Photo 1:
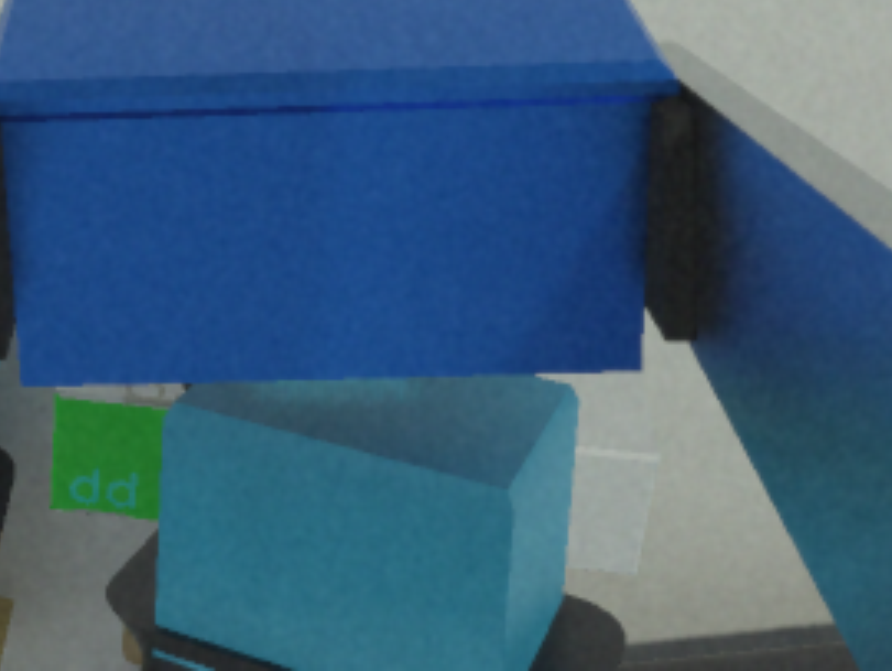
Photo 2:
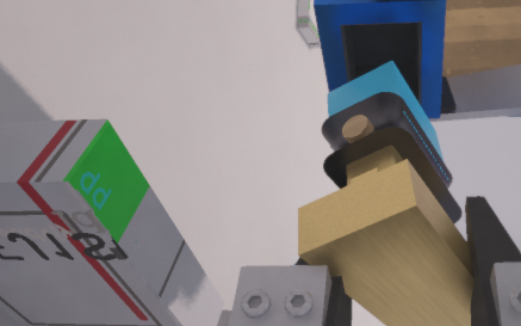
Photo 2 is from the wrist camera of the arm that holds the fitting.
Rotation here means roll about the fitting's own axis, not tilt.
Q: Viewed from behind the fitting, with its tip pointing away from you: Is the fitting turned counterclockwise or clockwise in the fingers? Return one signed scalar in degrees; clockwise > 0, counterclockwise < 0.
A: -25
